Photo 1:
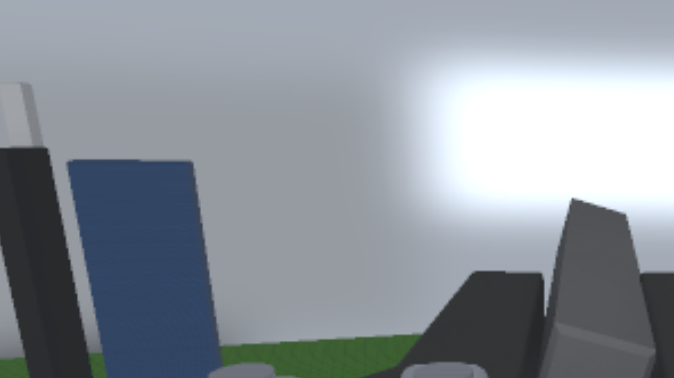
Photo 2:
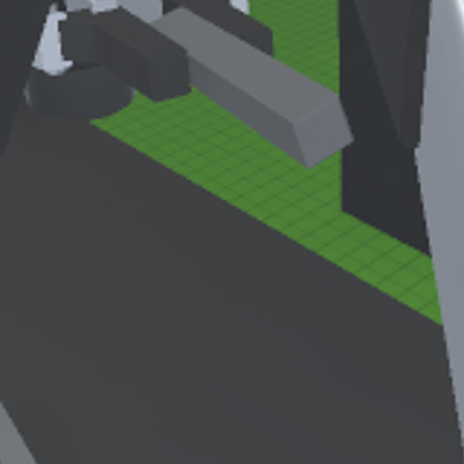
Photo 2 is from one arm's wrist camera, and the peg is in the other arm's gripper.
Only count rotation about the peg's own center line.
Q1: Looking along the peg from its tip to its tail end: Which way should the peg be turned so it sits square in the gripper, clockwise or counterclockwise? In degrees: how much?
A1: clockwise, 16°

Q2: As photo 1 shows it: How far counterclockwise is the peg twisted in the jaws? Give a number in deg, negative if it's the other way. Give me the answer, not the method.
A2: -16
